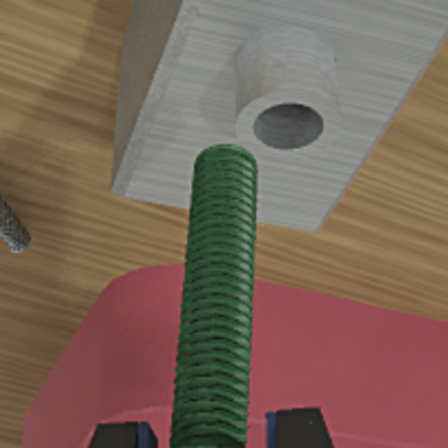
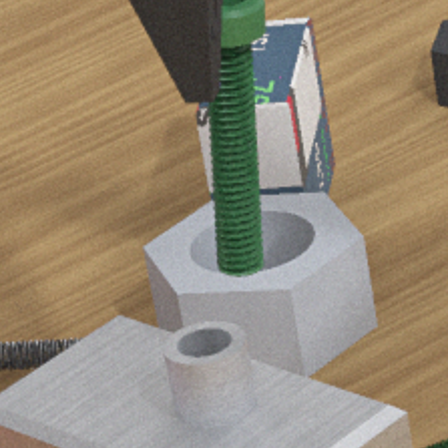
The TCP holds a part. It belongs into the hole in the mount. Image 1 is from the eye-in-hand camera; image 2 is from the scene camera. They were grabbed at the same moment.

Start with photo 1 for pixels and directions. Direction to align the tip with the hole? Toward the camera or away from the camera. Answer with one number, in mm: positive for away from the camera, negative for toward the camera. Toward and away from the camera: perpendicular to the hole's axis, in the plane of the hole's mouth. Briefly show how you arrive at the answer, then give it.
Photo 1: tip at (226, 165), hole at (288, 126)
Photo 2: tip at (240, 266), hole at (204, 342)
Let g be the gap along the axis, d the offset away from photo 1's camera, and s the offset to the right in photo 1
s ≈ -8.1 mm
In photo 1 it looks 4.2 mm out along the axis: 0.75 g + 0.66 d + 0.03 s = 4.2
In photo 2 it looks 8.3 mm across the axis (right is positive): -0.88 d - 0.47 s = 8.3
Solving: g = 10.4 mm, d = -5.1 mm
Answer: 5.1

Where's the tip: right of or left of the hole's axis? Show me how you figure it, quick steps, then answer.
Tip at (226, 165), hole at (288, 126)
Gap along the axis ≈ 10.3 mm
Pushed straight in, it lands at (225, 103)
Its miss has a component of 62.2 px left
Scale that way ≈ 7.68 px/mm
Offset = 62.2 / 7.68 = 8.1 mm
Answer: Left

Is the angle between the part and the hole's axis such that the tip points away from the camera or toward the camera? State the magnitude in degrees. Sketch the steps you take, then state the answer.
If it were straight, the part would be seen about 51° from end-on
It's seen about 46° from end-on
Its rear end leans 51 - 46 = 5° toward the camera, so its tip points away from the camera
Answer: Away, 5°

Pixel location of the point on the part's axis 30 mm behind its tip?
(213, 370)

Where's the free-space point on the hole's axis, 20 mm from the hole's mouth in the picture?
(295, 251)

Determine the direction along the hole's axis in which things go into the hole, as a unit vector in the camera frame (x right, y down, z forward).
[0.00, -0.79, 0.61]

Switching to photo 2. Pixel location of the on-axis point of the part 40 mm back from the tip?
(228, 45)

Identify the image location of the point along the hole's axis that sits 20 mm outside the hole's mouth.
(184, 237)

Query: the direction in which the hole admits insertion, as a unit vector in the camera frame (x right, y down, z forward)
[0.17, 0.84, 0.52]

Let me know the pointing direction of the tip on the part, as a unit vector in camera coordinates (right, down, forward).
[0.06, 0.85, 0.52]

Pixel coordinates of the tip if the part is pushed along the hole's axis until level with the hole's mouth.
(250, 319)

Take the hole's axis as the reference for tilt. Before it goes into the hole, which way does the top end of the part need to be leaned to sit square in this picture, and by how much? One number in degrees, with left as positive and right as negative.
6°

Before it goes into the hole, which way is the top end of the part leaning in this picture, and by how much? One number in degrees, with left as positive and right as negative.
-6°
